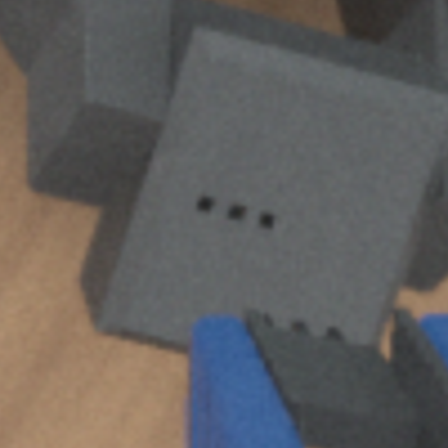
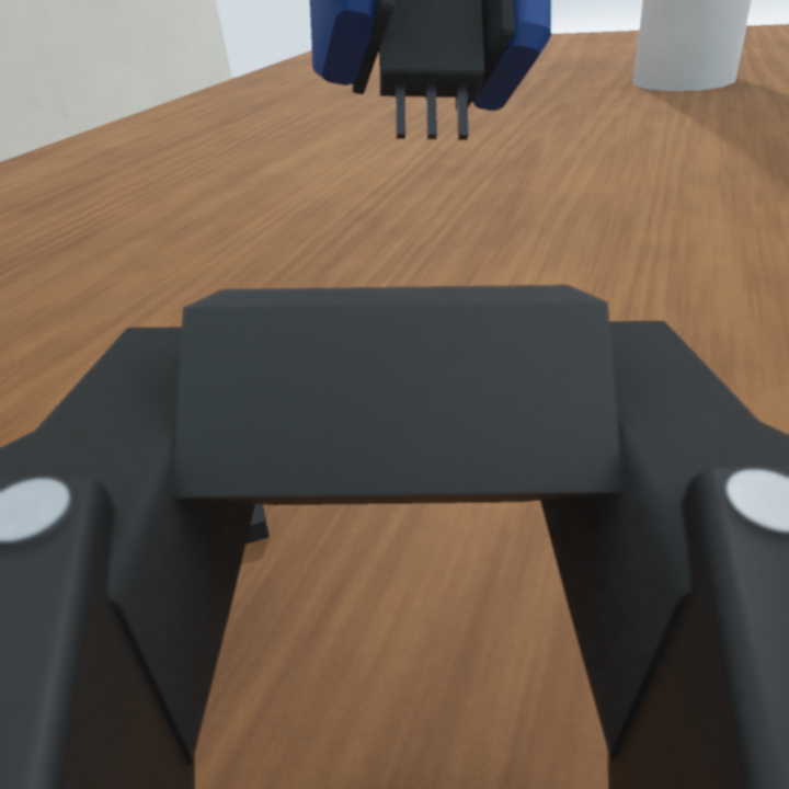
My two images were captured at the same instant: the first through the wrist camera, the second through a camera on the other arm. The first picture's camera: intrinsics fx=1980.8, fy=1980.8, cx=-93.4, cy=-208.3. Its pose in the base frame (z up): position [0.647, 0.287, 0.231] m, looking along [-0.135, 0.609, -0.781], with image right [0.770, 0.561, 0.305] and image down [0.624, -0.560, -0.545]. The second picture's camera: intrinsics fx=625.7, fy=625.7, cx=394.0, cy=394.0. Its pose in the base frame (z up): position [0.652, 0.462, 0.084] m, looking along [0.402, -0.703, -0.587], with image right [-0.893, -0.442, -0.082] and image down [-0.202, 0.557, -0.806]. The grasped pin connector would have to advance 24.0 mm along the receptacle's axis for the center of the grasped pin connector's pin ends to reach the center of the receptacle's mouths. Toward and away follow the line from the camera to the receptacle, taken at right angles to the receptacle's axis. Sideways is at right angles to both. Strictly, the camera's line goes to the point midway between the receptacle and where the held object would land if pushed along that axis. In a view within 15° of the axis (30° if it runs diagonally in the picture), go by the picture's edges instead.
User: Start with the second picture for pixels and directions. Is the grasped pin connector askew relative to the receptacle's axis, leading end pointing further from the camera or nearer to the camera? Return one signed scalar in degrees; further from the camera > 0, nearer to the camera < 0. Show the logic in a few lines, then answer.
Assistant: Leading end at (432, 136)
10 mm back along its center line: (430, 58)
If it were straight, that would be at (430, 58)
The difference has a component of 0.1 px further from the camera
At about 6.23 px/mm, that's 0.1 / 6.23 = 0.0 mm
Its rear end leans asin(0.0 / 10) = 0° that way
Answer: 0
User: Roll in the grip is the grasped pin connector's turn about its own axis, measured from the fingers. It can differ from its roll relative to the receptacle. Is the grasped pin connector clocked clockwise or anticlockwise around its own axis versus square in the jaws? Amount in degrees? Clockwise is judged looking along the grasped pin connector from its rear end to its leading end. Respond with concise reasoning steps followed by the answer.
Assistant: Across its leading end, its midline runs from (396, 136) to (468, 137)
Square in the fingers, that would run from (397, 131) to (465, 142)
So it's rolled about 13° clockwise
Answer: clockwise, 13°
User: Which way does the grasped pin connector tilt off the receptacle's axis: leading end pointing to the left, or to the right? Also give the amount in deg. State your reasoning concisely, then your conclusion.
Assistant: Leading end at (432, 136)
10 mm back along its center line: (430, 58)
If it were straight, that would be at (430, 58)
The difference has a component of 0.2 px to the left
At about 8.75 px/mm, that's 0.2 / 8.75 = 0.0 mm
Its rear end leans asin(0.0 / 10) = 0° that way
Answer: 0°
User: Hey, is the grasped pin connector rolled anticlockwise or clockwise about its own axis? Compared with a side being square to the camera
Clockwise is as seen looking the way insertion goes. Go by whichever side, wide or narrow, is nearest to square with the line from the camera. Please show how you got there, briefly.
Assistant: Across its leading end, its midline runs from (396, 136) to (468, 137)
Square to the camera, that would run from (396, 138) to (468, 134)
So it's rolled about 7° anticlockwise
Answer: anticlockwise
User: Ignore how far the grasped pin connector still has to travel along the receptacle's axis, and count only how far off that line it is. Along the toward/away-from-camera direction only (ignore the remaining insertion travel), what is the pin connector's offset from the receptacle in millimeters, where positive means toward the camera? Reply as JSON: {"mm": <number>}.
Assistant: {"mm": -1.0}
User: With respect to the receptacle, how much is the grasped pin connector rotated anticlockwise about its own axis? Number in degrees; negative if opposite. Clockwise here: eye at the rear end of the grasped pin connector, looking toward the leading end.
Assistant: +3
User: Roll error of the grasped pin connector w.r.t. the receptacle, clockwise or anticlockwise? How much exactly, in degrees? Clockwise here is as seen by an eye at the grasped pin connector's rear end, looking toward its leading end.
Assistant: anticlockwise, 3°
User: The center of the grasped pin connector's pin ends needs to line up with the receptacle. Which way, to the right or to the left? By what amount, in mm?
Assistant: right, 1.1 mm
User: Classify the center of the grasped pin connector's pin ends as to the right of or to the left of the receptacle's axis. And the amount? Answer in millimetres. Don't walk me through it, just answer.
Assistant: left, 1.1 mm
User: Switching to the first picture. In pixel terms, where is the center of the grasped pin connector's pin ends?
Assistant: (297, 325)
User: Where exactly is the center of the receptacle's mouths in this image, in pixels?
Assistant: (237, 213)
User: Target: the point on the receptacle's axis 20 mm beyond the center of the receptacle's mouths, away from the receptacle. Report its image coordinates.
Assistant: (280, 294)
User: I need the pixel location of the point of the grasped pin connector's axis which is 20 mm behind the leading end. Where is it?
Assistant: (353, 430)
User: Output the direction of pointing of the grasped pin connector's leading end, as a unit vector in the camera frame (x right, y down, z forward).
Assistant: [-0.05, -0.19, 0.98]
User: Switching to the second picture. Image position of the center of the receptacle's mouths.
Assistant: (448, 342)
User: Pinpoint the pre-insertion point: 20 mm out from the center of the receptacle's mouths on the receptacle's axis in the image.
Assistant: (443, 164)
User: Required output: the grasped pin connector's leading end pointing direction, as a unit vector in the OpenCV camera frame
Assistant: [0.01, 0.98, -0.19]
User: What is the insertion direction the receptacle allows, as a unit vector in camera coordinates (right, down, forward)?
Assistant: [0.01, 0.98, -0.19]
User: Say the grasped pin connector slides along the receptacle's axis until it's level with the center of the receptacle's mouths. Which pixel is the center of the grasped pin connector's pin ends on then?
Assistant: (437, 345)
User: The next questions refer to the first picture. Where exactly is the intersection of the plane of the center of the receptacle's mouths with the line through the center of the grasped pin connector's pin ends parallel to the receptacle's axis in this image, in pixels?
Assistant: (243, 225)
